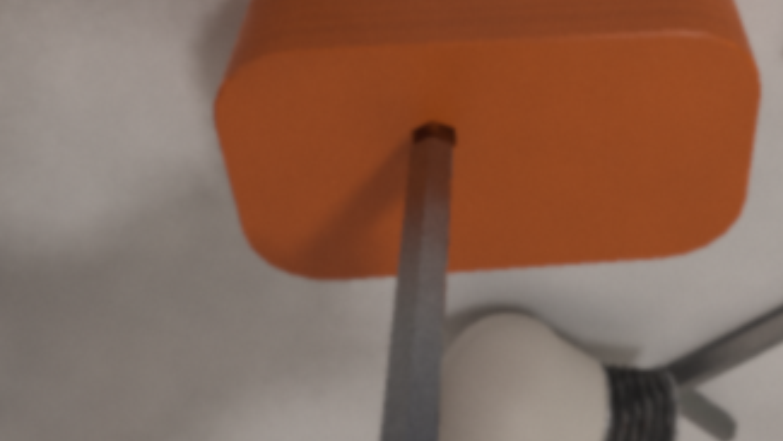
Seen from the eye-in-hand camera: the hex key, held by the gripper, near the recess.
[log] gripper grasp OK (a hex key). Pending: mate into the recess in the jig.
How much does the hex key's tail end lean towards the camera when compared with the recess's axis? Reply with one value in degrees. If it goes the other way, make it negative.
-0.1
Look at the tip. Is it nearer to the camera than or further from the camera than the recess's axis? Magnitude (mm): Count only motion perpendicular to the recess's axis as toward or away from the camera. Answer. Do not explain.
0.1 mm nearer
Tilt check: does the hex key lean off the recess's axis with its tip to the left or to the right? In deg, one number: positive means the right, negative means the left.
0.0
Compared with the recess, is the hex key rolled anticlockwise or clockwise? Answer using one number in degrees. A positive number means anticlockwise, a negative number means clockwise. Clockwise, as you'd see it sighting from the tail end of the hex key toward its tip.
0.0
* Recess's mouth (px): (433,138)
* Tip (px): (432,150)
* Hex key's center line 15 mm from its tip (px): (422,276)
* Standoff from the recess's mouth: 1.8 mm
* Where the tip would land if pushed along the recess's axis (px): (433,137)
